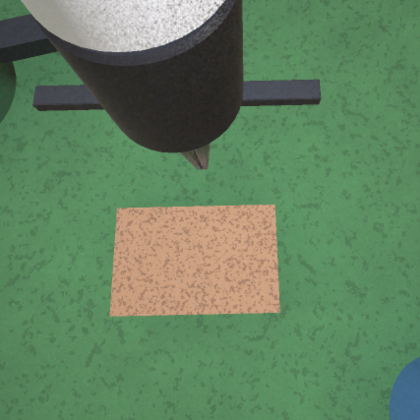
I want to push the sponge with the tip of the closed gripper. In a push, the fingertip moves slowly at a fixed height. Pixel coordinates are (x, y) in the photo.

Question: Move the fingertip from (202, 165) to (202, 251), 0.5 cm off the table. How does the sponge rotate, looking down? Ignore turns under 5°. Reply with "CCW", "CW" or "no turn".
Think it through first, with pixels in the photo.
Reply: In the photo, it goes mostly down.
The center of mass is at (198, 260).
The push's line passes through the center of mass.
Pushing down, through the center of mass, slides it with almost no turn.
Answer: no turn
